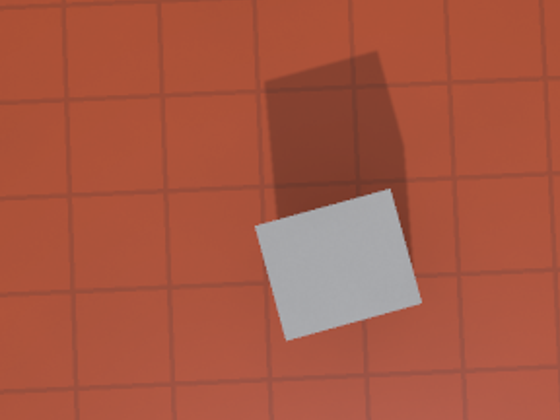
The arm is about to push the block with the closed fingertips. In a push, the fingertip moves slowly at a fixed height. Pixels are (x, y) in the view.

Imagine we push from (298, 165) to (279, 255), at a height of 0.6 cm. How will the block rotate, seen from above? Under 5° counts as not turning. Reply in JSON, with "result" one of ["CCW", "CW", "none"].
{"result": "CCW"}
